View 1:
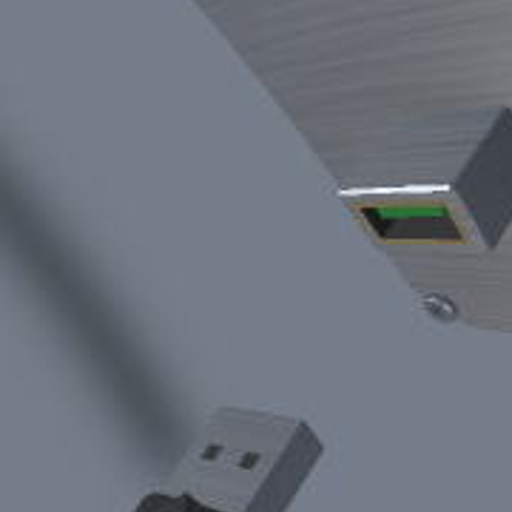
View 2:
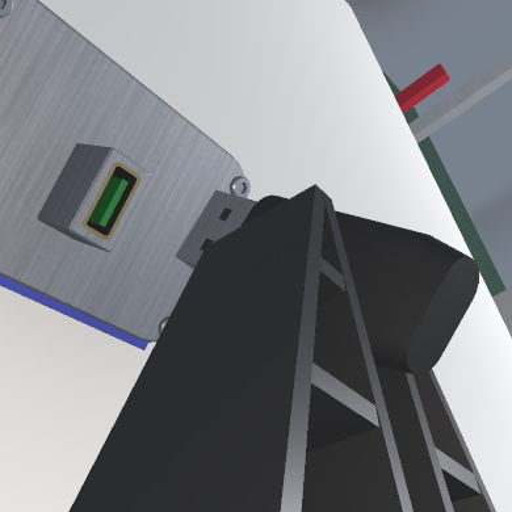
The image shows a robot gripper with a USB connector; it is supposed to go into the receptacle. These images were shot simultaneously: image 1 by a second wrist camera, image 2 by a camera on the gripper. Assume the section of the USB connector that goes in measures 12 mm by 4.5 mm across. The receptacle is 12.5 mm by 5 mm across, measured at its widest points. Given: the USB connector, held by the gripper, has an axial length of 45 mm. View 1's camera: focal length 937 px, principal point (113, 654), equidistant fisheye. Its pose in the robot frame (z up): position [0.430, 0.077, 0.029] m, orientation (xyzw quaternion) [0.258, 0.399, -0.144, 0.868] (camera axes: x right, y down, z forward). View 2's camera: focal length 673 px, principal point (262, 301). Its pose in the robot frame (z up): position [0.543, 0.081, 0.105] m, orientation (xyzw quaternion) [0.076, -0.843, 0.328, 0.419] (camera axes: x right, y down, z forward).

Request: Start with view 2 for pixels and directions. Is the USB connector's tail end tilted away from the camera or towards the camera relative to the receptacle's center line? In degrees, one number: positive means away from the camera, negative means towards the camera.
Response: -0.4
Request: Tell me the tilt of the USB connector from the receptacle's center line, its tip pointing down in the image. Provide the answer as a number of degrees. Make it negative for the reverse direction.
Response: -3.0
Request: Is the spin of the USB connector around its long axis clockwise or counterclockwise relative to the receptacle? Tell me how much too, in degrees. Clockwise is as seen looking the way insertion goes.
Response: 3.7 deg clockwise
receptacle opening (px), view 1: (410, 222)
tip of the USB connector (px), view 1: (271, 425)
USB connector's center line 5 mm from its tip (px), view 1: (245, 464)
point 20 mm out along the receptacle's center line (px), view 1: (320, 352)
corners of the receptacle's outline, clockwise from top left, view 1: (359, 207), (444, 205), (465, 240), (381, 238)
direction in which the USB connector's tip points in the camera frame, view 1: [0.55, -0.83, 0.08]
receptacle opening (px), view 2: (112, 201)
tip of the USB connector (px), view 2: (204, 229)
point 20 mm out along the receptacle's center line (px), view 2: (169, 215)
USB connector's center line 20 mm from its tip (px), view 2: (288, 260)
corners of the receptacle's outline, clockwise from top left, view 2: (117, 164), (137, 178), (107, 236), (85, 224)
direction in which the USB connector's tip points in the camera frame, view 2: [-0.62, -0.28, 0.74]
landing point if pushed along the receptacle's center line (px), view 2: (112, 205)
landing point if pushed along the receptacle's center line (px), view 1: (414, 220)
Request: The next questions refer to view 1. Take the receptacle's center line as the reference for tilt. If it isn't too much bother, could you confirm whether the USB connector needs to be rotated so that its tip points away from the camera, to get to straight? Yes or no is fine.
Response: No
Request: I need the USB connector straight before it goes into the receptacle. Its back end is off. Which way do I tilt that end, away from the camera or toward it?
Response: Away from the camera.
